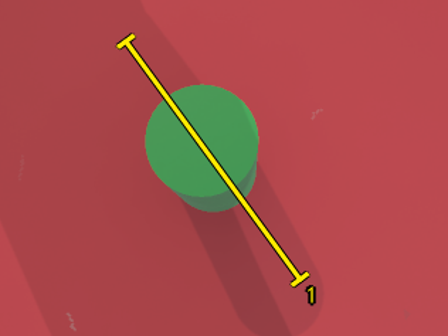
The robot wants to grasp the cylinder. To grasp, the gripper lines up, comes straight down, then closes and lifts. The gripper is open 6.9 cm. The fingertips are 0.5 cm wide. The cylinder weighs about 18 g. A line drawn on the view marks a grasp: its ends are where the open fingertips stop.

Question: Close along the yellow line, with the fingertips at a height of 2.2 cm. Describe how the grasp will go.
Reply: It's held firmly, and lifts cleanly.
